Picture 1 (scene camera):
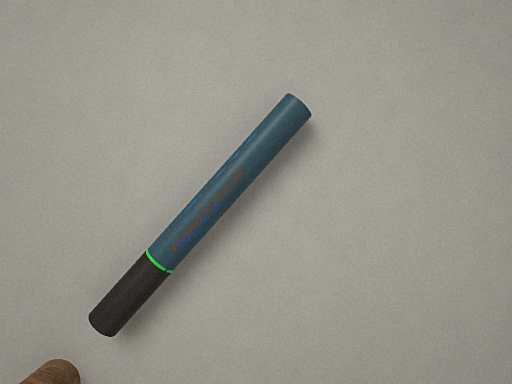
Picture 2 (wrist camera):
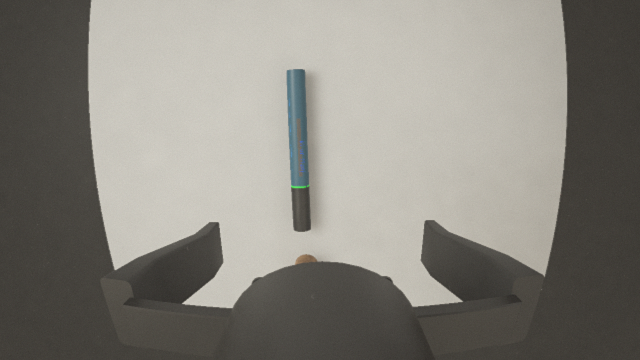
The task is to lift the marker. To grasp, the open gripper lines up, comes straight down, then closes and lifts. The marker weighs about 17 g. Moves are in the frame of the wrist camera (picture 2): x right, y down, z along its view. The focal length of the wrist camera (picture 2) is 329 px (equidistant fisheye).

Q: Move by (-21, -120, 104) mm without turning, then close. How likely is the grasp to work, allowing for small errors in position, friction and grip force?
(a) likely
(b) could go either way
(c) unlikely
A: a

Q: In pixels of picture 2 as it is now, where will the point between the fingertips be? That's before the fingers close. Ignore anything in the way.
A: (295, 76)
